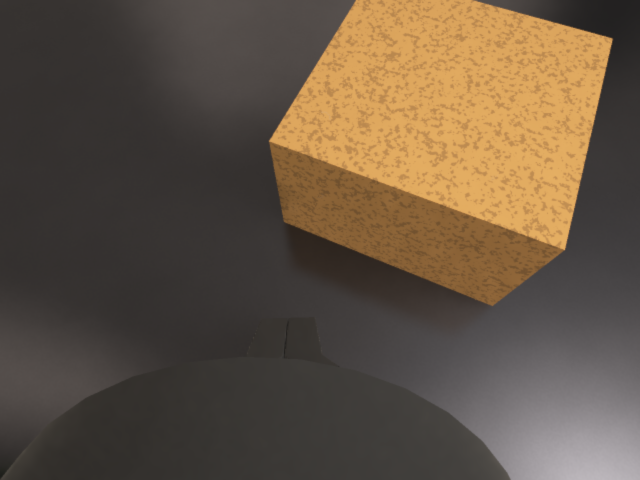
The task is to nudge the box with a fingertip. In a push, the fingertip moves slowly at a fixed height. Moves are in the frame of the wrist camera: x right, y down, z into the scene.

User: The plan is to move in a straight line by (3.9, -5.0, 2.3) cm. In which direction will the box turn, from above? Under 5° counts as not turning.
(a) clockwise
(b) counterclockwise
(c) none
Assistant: c
